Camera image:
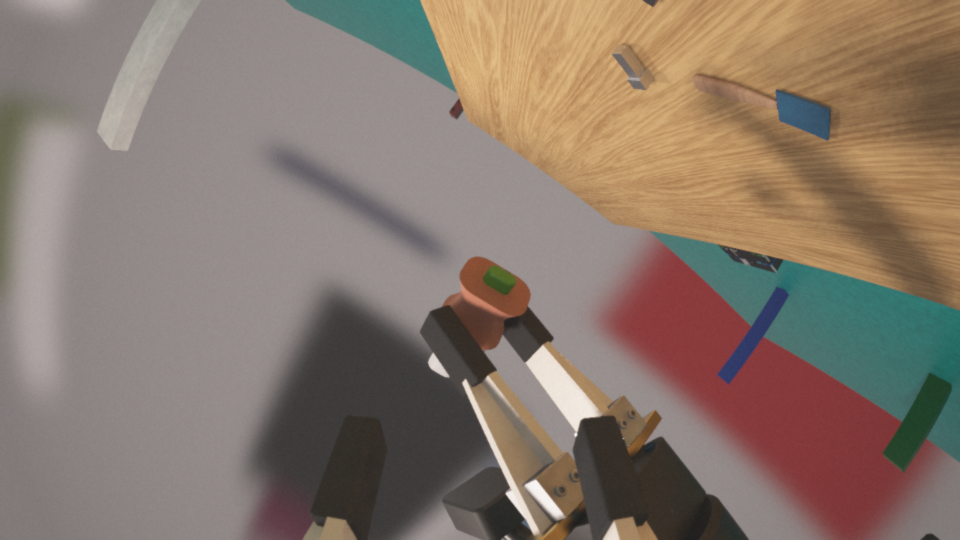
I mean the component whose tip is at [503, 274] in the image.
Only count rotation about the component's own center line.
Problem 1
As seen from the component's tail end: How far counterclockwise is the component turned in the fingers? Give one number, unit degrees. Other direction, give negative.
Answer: -31
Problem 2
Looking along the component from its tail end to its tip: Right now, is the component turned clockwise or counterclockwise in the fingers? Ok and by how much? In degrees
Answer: 31° clockwise
